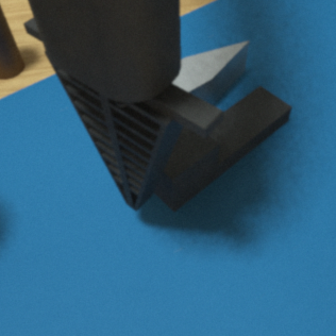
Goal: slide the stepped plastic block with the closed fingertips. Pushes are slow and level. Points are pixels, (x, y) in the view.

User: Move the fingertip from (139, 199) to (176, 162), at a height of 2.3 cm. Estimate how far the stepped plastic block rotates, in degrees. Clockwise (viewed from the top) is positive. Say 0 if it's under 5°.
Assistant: 0
